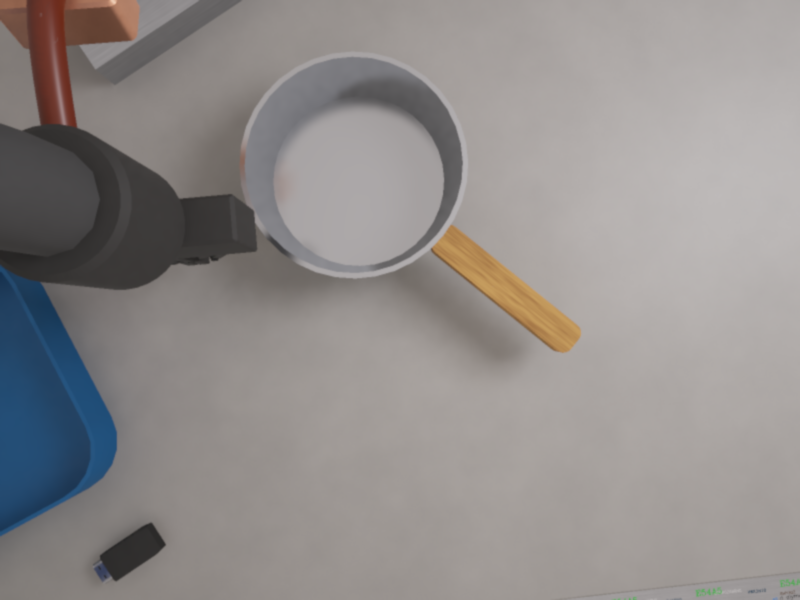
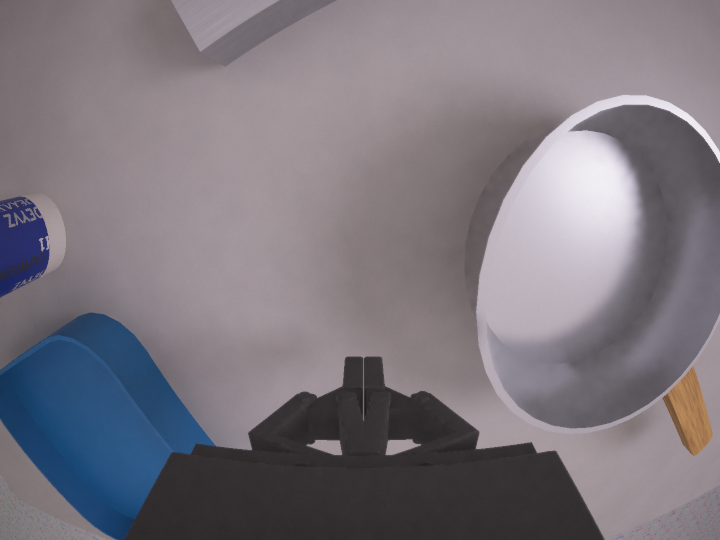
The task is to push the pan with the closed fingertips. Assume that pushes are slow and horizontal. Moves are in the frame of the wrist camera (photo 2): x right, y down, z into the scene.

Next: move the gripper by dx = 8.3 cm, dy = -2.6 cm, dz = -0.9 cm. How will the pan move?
It slides along with almost no turn.
